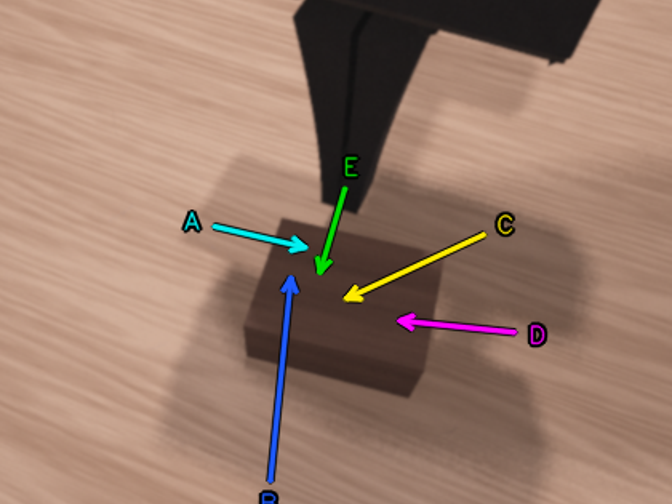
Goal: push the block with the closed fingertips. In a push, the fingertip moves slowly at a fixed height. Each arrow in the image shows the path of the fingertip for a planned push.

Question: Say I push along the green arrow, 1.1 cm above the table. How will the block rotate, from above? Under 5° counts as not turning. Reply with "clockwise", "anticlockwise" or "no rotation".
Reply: anticlockwise
